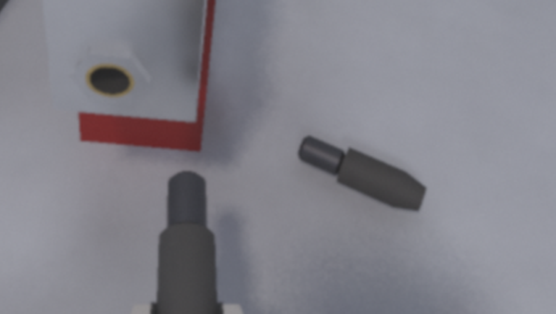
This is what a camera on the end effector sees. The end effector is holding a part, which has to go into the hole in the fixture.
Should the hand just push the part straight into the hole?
Not yet. Swing the part's rear end 4° left, pivoting on its tip. Move the part 20 mm left and 14 mm towards the camera. Then push it straight in.
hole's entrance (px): [109, 80]
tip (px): [186, 178]
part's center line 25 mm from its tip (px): [186, 293]
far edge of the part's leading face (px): [185, 186]
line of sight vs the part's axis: 56°
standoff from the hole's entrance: 13 mm
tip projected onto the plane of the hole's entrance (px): [190, 131]
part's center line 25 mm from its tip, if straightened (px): [177, 292]
